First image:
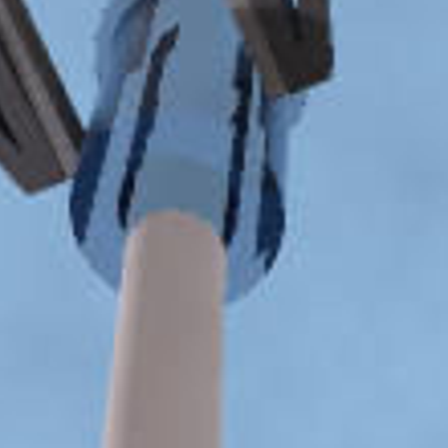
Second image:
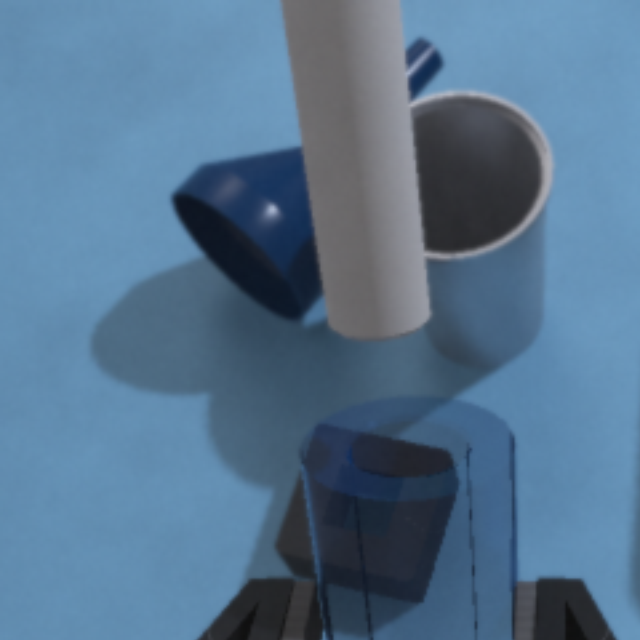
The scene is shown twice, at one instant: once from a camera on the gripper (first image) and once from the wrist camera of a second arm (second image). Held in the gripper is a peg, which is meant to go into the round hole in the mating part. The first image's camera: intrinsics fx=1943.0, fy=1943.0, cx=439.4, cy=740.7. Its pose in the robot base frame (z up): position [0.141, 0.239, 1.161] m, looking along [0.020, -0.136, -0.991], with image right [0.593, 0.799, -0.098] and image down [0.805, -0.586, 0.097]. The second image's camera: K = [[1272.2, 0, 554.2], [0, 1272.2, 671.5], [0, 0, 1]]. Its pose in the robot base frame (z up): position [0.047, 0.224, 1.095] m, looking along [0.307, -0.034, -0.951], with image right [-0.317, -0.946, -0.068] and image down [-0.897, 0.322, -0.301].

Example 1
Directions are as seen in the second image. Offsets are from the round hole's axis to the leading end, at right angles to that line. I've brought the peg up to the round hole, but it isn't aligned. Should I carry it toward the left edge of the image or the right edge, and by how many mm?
The right edge, 1.3 mm
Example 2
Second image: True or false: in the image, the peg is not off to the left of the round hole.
False
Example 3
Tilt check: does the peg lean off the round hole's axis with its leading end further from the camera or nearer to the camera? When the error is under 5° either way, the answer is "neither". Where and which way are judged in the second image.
neither
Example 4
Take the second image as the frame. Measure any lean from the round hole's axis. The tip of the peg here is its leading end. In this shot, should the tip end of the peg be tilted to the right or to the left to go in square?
It should be tilted to the left.
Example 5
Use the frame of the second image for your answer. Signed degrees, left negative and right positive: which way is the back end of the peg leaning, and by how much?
-1.7°
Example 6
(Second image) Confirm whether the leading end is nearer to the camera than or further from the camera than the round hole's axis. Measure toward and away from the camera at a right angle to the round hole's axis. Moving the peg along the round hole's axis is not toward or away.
nearer
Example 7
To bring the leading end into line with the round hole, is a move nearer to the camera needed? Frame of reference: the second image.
no
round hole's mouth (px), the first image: (177, 215)
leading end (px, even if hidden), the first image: (175, 254)
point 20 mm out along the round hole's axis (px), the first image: (158, 329)
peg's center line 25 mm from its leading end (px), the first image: (164, 420)
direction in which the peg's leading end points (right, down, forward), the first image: [-0.08, -0.63, 0.77]
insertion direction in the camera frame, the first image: [-0.04, -0.62, 0.78]
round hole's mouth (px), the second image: (408, 445)
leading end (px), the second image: (380, 323)
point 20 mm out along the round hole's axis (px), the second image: (387, 191)
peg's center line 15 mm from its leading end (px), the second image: (353, 108)
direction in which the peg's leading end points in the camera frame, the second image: [0.03, 0.79, 0.61]
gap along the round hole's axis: 10.7 mm
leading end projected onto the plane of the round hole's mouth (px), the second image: (391, 452)
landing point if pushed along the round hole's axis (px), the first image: (185, 197)
